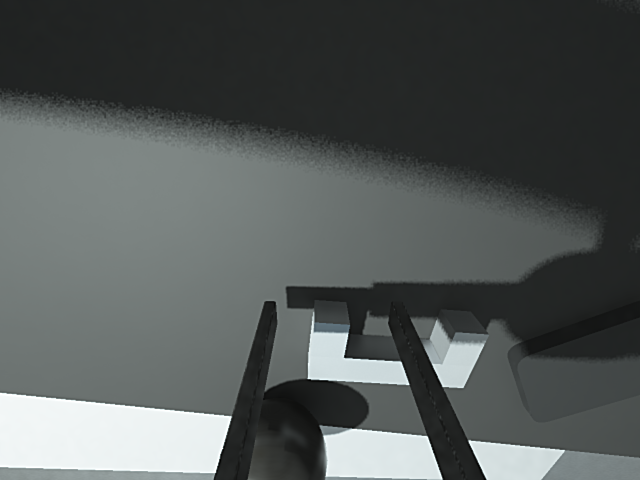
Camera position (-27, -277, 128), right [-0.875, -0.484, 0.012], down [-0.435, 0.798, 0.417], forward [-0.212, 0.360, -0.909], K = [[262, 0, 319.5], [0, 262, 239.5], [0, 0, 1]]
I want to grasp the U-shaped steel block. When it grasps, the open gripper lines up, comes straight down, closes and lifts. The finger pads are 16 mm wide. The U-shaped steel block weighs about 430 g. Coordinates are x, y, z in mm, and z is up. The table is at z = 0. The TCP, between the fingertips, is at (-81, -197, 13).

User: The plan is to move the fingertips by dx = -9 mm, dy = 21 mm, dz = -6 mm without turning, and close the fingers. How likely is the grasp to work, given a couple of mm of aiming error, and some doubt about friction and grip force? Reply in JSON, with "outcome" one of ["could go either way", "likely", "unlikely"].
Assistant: {"outcome": "could go either way"}
